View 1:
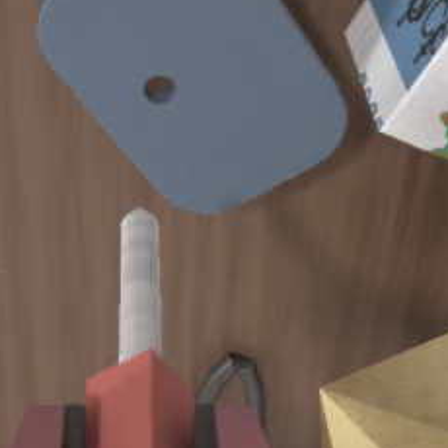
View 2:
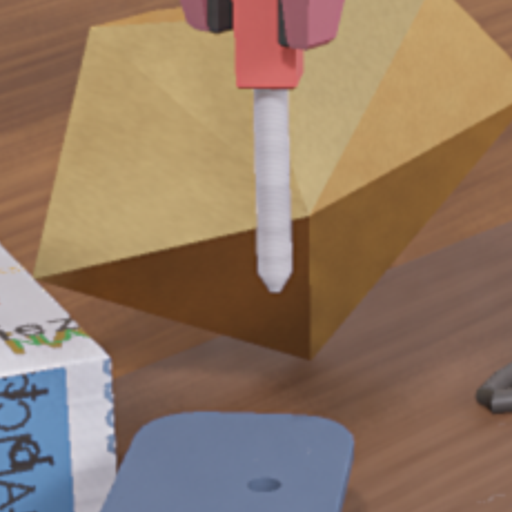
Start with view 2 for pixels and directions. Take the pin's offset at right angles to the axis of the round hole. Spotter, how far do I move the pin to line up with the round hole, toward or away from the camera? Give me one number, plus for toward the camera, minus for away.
-2 mm
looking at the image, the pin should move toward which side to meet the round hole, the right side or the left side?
the left side
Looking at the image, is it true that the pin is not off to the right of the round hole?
No
